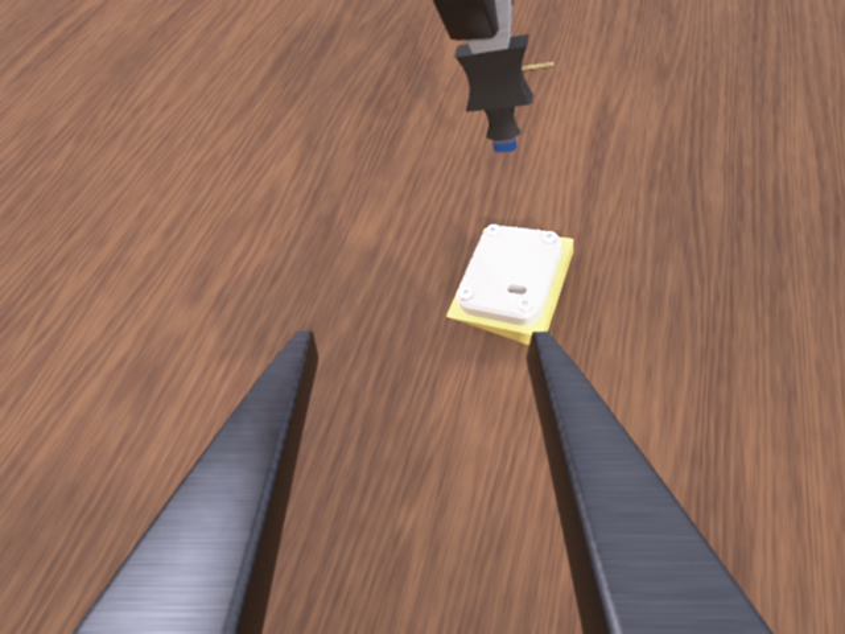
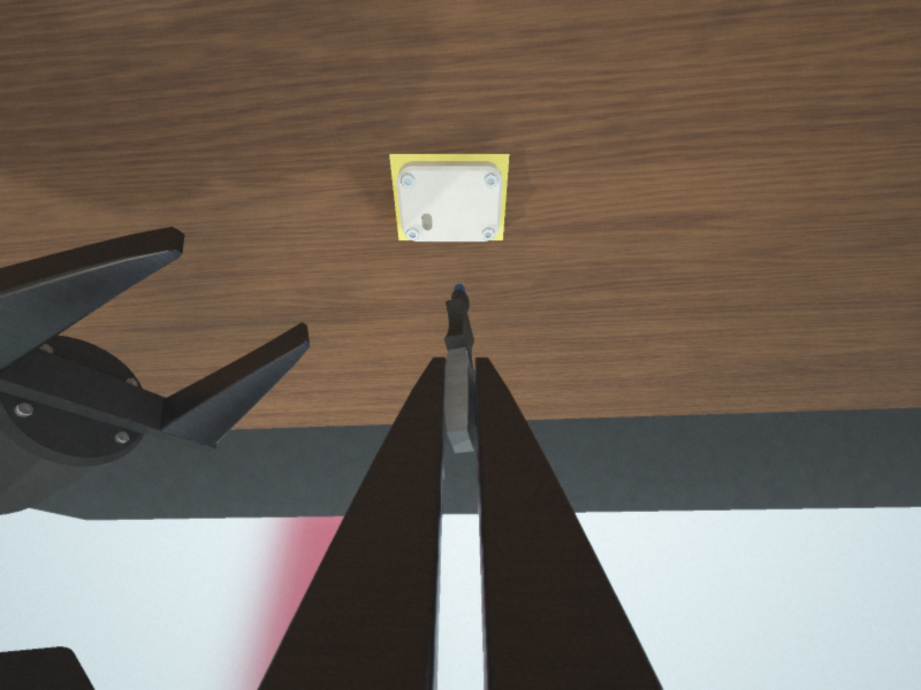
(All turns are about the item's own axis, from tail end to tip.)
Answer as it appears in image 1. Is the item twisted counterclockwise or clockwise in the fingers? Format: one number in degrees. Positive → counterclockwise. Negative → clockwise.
12
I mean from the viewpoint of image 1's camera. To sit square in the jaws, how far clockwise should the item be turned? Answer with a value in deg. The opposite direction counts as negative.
12
